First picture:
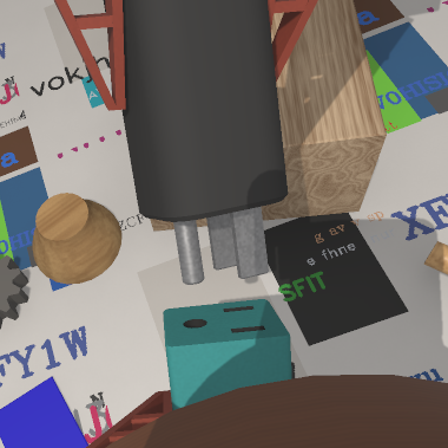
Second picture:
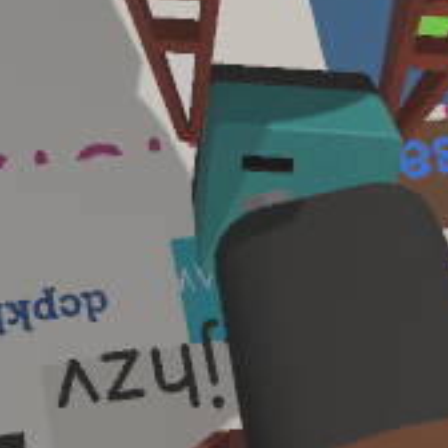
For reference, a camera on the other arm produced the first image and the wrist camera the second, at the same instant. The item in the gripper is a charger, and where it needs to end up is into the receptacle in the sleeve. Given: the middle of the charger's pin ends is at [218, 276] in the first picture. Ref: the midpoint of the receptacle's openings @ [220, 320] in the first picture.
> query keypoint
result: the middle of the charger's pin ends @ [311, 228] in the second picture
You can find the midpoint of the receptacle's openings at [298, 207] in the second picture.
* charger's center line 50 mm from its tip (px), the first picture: [184, 35]
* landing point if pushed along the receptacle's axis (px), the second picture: [300, 189]
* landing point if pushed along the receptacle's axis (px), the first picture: [222, 325]
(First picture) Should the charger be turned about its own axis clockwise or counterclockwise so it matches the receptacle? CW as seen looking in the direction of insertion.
clockwise
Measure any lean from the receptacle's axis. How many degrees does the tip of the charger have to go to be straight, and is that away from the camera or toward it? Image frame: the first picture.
4°, away from the camera
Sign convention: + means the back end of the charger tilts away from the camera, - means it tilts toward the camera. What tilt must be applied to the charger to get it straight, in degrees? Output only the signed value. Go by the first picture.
-4
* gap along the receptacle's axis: 11.7 mm
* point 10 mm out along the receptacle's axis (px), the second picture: [307, 241]
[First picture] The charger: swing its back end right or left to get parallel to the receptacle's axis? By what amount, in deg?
right, 3°
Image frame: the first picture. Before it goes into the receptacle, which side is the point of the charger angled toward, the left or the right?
It's angled toward the right.
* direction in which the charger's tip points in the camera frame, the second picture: [-0.02, -0.51, 0.86]
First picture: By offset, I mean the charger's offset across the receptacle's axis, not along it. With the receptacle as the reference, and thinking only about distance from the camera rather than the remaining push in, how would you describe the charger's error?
Closer to the camera than the target
